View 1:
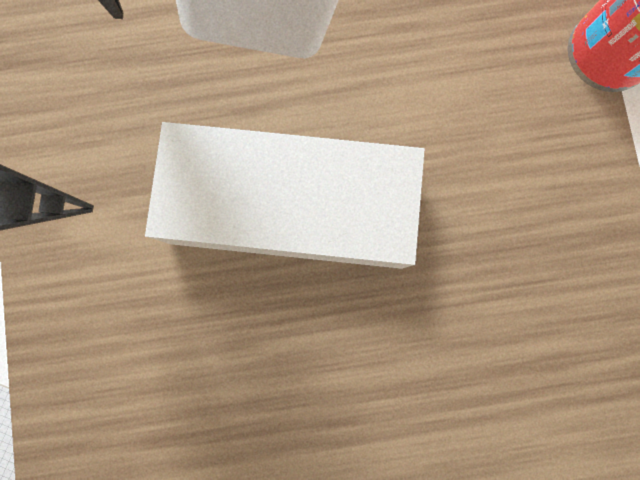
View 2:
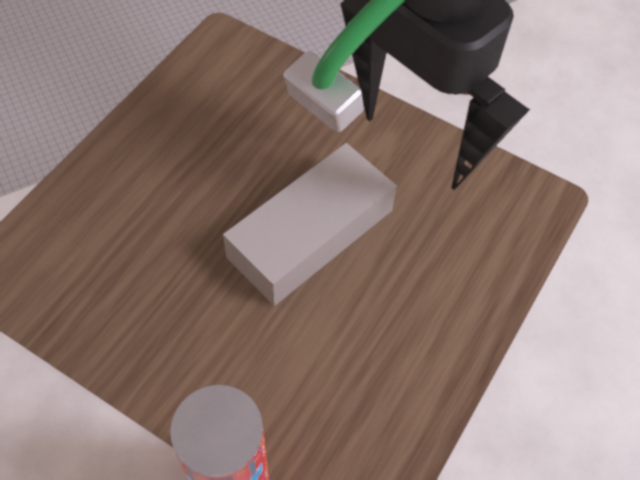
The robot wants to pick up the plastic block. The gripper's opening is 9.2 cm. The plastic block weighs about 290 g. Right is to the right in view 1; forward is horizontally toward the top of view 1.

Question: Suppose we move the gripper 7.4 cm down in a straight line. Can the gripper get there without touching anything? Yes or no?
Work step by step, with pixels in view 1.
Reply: Path of the gripper's tip: [104, 109] to [159, 156]
Height above the table: 6.3 cm to -1.1 cm
After 6.3 cm, a finger hits the table at [145, 230].
Answer: No
